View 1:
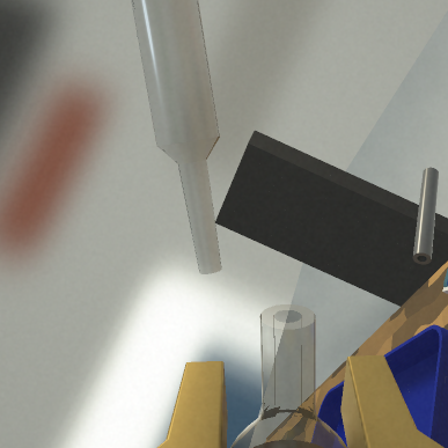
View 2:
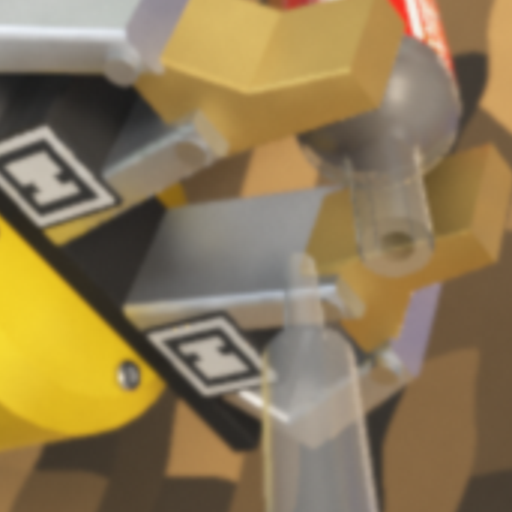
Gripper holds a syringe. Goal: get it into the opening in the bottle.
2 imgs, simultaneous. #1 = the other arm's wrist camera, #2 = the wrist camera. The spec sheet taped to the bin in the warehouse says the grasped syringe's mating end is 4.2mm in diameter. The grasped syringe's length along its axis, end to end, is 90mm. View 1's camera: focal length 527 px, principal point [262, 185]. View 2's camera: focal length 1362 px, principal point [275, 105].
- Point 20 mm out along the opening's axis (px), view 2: [414, 362]
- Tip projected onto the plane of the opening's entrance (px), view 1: [213, 338]
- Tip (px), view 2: [298, 266]
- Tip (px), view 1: [210, 270]
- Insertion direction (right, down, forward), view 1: [0.02, 0.98, 0.21]
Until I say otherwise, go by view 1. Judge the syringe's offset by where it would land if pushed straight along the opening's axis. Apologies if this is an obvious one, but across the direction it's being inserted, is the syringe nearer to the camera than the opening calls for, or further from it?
nearer
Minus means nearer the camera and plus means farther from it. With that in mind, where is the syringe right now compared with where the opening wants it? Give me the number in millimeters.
-6.7 mm
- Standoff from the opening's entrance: 11.0 mm
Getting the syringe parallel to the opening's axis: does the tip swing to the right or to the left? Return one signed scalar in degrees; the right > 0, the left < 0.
-7
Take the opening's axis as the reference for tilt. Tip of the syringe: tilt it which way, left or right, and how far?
7° to the left
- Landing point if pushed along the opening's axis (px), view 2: [295, 207]
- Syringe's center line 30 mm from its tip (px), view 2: [314, 431]
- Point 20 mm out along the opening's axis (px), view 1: [286, 198]
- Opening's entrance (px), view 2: [396, 246]
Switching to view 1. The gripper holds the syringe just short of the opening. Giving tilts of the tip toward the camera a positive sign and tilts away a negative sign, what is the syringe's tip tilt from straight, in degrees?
+6°
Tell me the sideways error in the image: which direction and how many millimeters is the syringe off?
Left, 11.9 mm
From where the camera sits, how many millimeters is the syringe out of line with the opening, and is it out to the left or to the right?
11.9 mm, to the left
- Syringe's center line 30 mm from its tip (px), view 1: [176, 66]
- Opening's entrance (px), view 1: [287, 316]
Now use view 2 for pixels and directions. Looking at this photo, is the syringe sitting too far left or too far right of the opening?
It's sitting too far left.
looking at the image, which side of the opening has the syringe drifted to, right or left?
left
